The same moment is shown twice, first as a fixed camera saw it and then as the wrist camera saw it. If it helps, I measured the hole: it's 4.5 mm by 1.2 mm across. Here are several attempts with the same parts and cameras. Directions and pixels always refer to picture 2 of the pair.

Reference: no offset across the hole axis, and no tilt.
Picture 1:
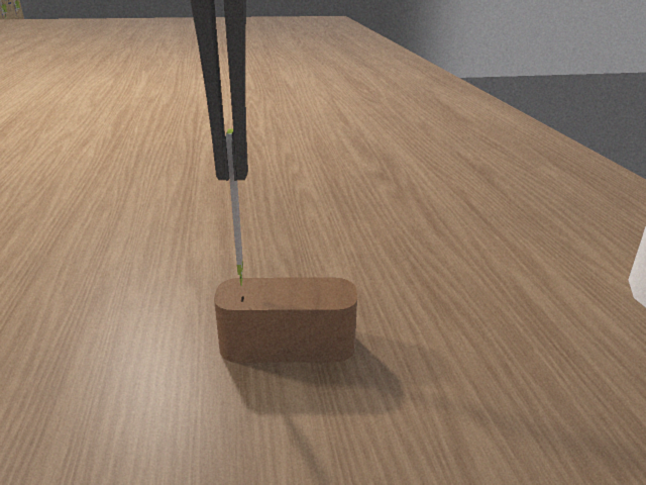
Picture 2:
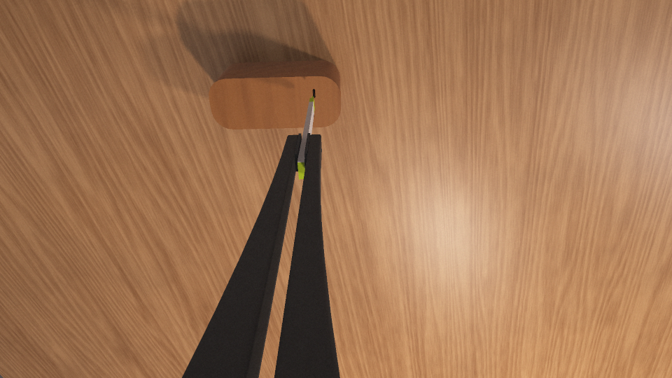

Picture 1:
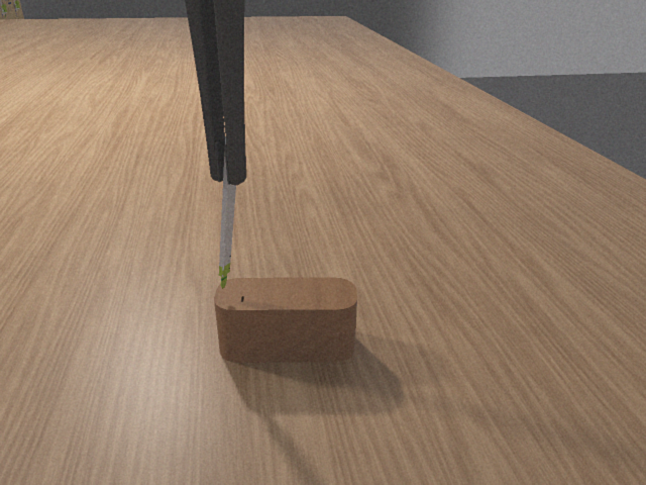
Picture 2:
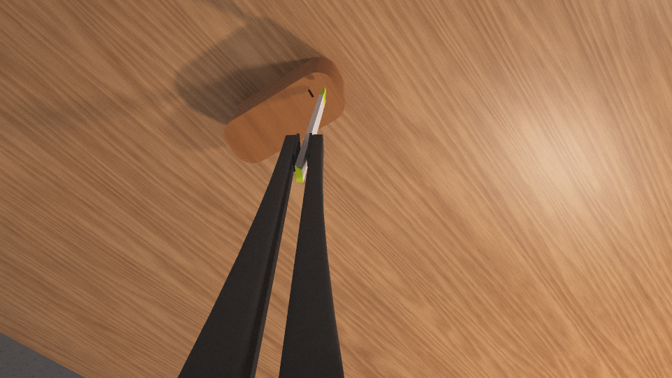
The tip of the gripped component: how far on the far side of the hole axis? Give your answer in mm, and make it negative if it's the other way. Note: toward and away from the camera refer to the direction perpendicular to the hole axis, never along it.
-5.1
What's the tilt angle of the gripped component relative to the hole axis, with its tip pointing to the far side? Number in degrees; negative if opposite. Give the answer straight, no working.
-6
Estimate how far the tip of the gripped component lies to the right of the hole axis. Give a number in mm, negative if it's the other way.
6.7
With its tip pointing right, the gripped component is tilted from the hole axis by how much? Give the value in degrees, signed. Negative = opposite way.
5
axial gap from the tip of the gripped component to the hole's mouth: 5.7 mm

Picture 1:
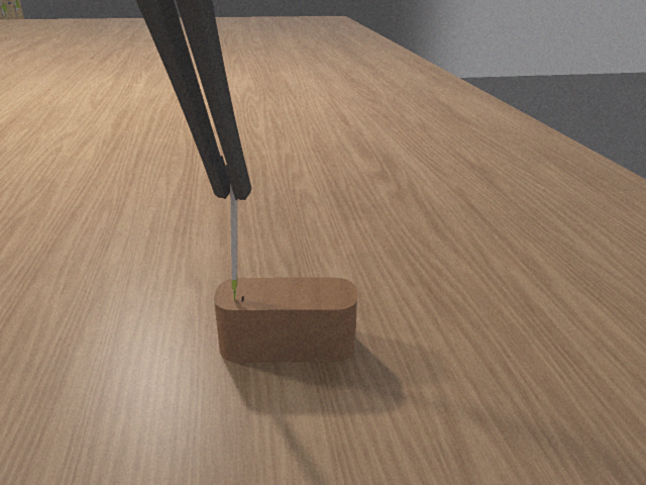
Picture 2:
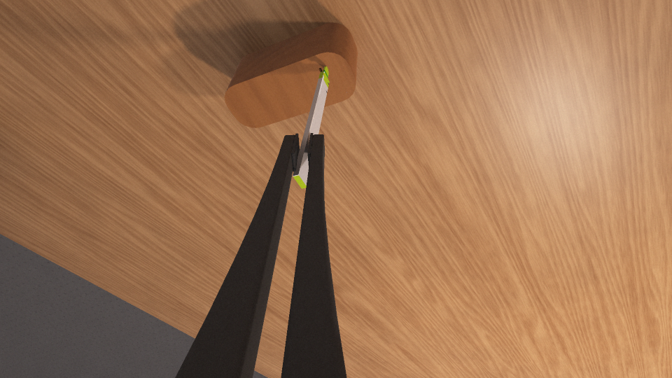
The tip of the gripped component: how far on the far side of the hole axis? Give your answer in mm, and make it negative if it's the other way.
-2.8
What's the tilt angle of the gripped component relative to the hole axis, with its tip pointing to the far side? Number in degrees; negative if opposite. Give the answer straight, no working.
-3
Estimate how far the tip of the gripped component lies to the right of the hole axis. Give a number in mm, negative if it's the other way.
2.2
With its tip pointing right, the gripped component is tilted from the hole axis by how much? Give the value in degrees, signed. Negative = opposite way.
2
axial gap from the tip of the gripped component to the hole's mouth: 0.2 mm

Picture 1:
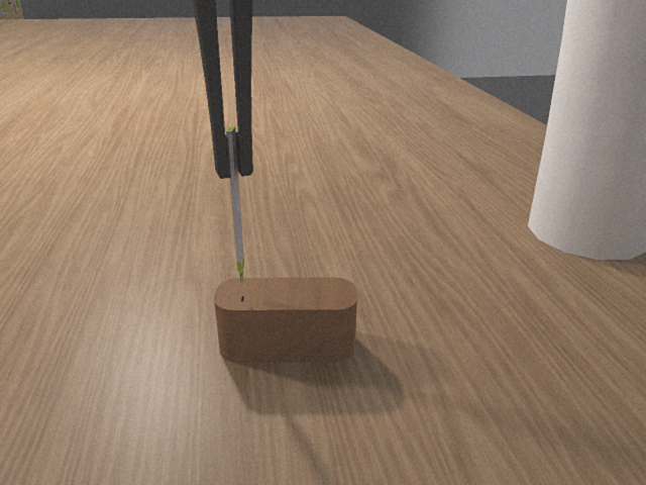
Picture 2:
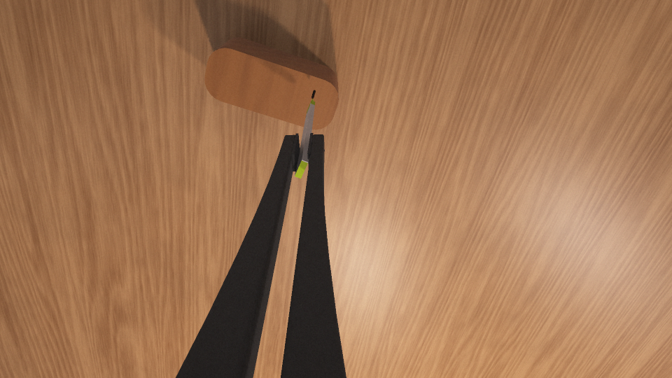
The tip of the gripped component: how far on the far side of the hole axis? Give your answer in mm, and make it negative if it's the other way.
1.1
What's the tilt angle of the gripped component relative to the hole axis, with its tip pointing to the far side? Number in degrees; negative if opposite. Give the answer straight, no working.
-1
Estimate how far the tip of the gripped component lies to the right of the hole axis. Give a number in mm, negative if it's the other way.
-0.3
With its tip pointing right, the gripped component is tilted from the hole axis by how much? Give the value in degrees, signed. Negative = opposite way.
0
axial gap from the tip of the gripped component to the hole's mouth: 8.0 mm
